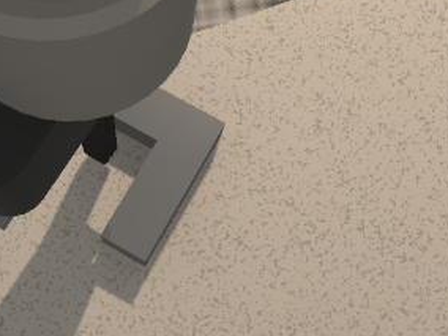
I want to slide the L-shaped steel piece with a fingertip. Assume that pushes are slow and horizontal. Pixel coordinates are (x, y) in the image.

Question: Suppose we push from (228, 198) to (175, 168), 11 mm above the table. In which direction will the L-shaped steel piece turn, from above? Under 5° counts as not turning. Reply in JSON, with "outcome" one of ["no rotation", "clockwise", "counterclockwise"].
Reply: {"outcome": "no rotation"}
